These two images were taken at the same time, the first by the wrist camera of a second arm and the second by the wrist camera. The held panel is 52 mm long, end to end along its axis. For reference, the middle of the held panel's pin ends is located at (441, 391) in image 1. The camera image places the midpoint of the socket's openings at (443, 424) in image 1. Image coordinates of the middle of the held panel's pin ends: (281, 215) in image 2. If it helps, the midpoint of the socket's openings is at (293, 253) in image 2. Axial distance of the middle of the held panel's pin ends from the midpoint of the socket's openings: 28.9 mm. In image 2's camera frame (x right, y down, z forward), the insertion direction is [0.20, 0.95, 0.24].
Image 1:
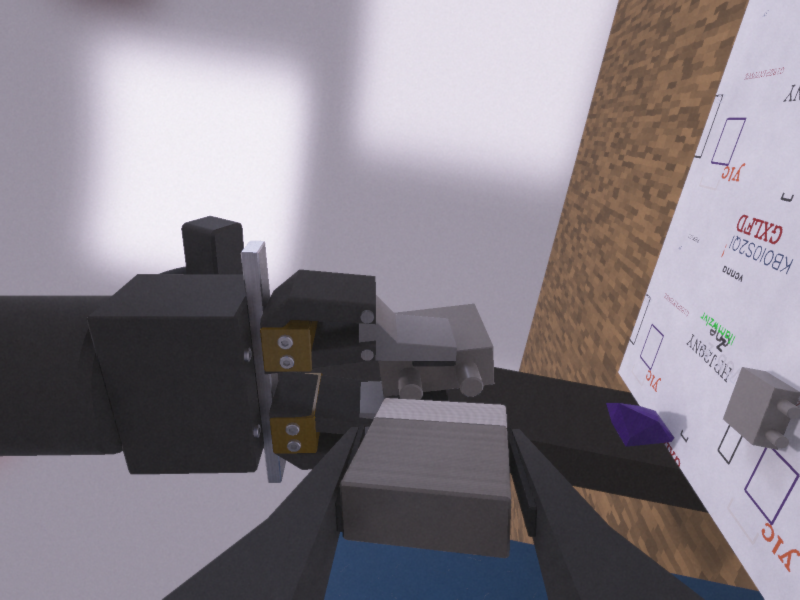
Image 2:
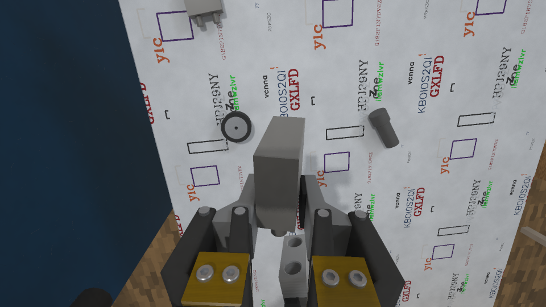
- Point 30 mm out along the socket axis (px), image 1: (451, 387)
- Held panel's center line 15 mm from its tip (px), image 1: (436, 369)
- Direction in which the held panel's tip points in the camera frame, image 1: [0.05, 0.43, -0.90]
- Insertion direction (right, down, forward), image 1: [-0.18, 0.22, -0.96]
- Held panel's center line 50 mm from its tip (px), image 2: (283, 137)
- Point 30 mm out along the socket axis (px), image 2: (284, 210)
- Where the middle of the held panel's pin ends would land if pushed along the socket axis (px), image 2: (290, 257)
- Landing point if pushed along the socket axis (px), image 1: (432, 427)
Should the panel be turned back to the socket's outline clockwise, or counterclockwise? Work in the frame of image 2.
counterclockwise
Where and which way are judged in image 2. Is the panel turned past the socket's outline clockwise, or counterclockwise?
clockwise
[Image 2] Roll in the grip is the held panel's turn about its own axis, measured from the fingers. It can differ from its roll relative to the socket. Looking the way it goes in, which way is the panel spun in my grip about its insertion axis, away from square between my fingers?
Clockwise
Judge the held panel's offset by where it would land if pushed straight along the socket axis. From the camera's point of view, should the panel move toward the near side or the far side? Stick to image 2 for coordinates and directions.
Toward the far side.
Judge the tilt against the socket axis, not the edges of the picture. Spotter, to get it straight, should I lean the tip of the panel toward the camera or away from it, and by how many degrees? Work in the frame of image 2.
Toward the camera, 16°
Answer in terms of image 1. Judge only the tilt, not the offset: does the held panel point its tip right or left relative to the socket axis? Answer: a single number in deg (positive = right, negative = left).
+16
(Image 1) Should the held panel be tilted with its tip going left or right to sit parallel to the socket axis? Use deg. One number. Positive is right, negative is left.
-16
